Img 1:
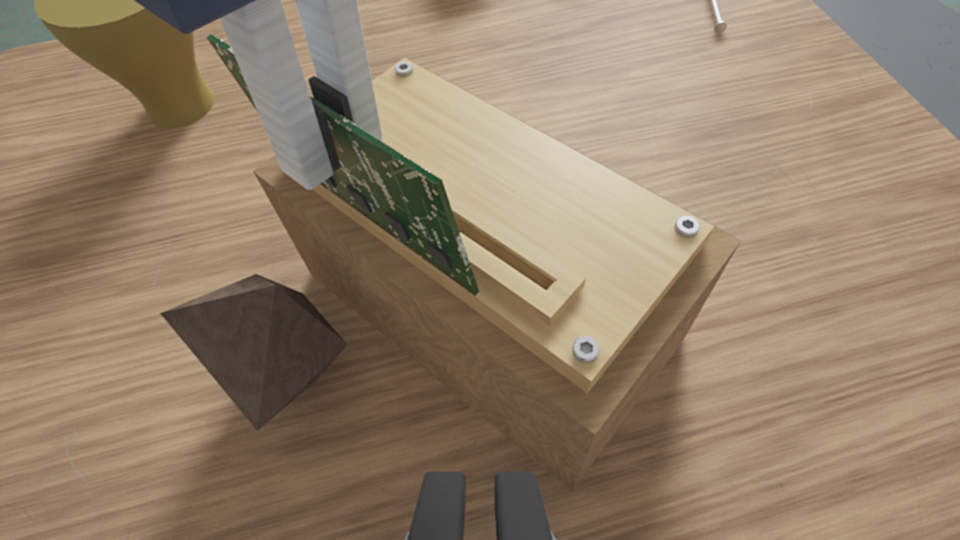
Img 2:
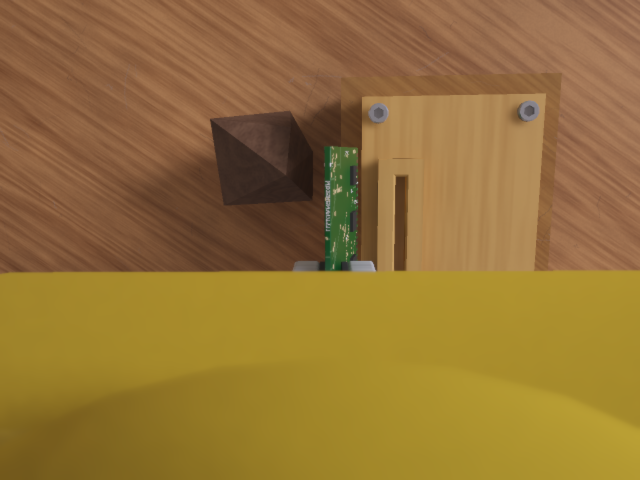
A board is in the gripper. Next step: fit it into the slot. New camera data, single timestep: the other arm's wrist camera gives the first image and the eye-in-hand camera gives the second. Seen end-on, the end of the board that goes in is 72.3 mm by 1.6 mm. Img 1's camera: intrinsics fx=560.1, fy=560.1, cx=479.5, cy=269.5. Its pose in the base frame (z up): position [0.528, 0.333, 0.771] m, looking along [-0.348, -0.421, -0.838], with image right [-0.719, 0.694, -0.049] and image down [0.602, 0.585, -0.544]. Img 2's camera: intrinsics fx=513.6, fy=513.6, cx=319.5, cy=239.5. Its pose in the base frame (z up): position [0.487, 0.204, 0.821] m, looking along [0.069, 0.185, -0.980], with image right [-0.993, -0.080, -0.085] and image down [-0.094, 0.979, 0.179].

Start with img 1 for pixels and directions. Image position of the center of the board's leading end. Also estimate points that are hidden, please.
(378, 223)
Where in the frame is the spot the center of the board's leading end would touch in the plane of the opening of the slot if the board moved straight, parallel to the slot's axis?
(380, 228)
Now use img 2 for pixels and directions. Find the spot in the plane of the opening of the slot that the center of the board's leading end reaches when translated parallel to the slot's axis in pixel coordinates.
(355, 254)
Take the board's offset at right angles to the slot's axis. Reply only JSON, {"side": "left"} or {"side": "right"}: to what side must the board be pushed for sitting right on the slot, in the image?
{"side": "right"}
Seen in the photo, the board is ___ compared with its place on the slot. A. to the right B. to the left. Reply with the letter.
B
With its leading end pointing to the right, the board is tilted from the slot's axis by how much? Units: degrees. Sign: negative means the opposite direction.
7
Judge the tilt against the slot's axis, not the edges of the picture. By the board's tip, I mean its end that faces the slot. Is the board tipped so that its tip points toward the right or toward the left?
Its tip points toward the right.
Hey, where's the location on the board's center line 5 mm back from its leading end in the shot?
(353, 259)
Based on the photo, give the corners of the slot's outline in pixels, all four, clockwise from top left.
(395, 176), (406, 176), (402, 386), (391, 385)
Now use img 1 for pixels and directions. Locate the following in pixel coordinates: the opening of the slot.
(444, 213)
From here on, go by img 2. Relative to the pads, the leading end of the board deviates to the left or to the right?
Right
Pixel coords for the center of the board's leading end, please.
(355, 256)
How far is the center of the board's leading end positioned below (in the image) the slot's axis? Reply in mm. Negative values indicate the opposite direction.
-10.4
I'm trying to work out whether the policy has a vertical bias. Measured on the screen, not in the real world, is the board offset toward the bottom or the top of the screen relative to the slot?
Top
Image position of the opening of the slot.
(399, 285)
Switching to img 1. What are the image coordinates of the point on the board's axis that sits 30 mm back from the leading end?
(339, 152)
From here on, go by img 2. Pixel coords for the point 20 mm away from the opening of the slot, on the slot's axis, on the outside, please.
(403, 302)
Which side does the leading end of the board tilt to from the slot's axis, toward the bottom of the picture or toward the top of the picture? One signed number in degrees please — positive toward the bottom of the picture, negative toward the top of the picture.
1
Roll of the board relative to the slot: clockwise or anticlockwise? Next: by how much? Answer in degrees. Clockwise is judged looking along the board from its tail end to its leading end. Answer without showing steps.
0 deg
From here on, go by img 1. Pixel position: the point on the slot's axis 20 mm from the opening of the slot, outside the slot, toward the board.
(436, 163)
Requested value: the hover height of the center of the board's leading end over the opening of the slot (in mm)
2.3 mm
